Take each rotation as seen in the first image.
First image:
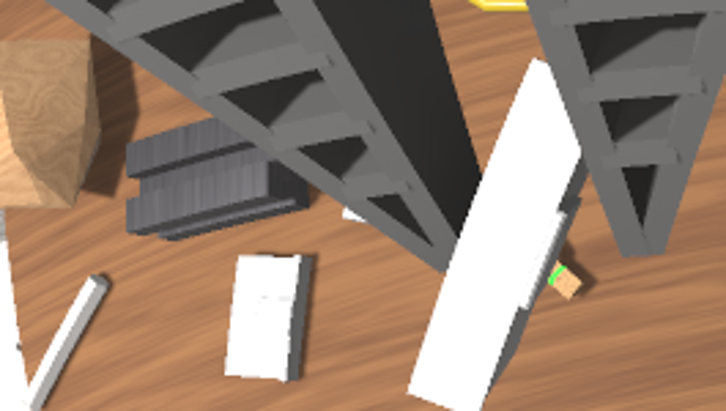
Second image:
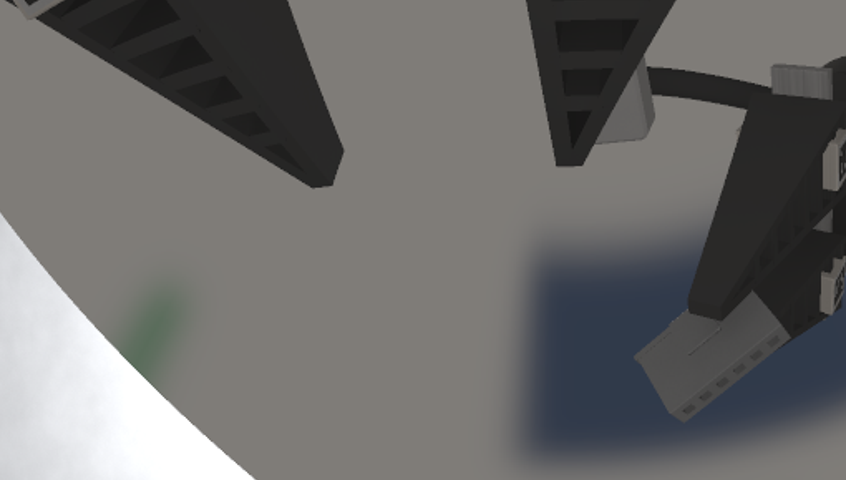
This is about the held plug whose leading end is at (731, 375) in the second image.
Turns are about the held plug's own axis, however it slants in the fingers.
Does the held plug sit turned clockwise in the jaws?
Yes
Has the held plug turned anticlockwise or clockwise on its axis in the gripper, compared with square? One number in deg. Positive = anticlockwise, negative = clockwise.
-28
